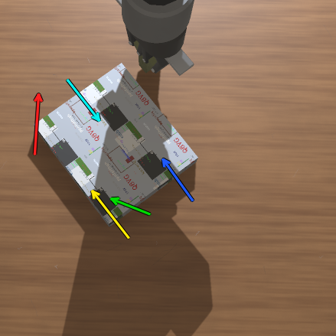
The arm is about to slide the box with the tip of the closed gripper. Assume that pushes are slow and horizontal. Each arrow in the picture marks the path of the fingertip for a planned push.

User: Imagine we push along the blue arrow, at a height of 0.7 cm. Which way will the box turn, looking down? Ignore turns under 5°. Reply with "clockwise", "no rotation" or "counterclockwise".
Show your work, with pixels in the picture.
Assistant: The push goes from (192, 200) to (163, 159).
In the picture, it goes mostly up.
The center of mass is at (115, 143).
The push's line passes right of the center of mass.
Pushing up, right of the center of mass, turns it counterclockwise.
Answer: counterclockwise
